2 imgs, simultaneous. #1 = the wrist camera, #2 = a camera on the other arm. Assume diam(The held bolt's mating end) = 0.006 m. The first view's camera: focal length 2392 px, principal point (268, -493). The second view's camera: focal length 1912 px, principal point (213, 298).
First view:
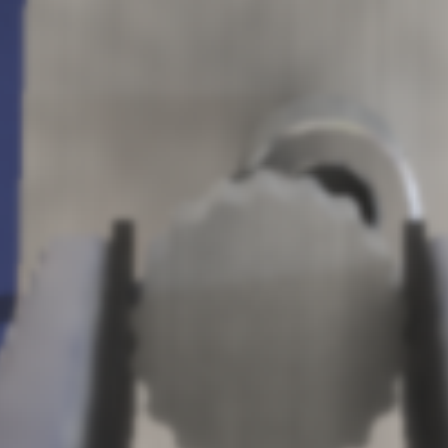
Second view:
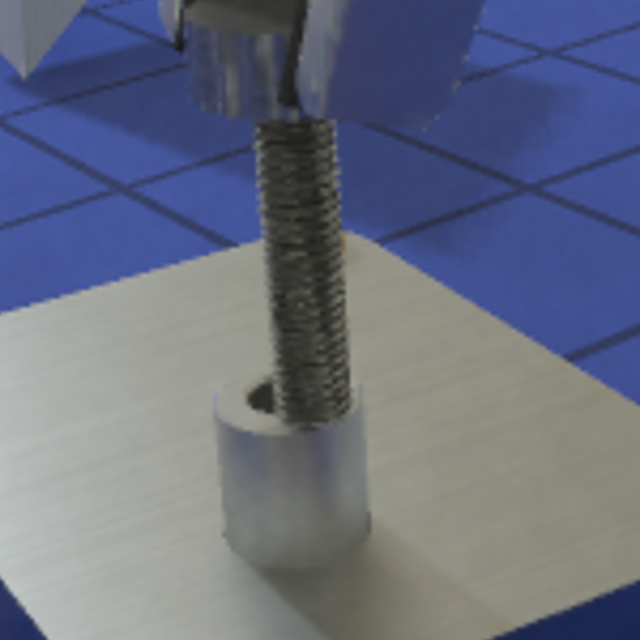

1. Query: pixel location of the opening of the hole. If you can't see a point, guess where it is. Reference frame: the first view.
(327, 214)
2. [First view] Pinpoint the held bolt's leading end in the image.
(259, 213)
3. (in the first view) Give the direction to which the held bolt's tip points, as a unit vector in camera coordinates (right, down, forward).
[-0.02, 0.09, 1.00]
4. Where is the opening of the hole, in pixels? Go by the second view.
(287, 392)
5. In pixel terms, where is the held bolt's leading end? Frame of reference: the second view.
(313, 412)
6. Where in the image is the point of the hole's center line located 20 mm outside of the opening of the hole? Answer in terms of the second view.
(268, 151)
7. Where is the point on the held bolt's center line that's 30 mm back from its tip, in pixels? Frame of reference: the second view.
(287, 28)
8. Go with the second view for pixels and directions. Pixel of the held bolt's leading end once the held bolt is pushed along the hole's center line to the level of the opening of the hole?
(314, 414)
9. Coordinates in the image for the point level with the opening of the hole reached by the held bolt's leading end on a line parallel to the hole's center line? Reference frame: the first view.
(259, 212)
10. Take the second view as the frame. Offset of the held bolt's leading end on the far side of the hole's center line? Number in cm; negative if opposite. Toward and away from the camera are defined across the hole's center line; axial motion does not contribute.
-0.4
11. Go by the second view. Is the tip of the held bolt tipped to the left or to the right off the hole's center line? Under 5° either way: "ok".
ok
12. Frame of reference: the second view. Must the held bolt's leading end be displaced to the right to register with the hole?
No
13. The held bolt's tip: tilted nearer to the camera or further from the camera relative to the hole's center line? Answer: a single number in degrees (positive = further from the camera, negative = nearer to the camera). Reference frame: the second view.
-1
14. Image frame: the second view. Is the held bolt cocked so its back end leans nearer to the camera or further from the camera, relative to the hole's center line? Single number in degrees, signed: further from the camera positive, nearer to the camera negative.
1
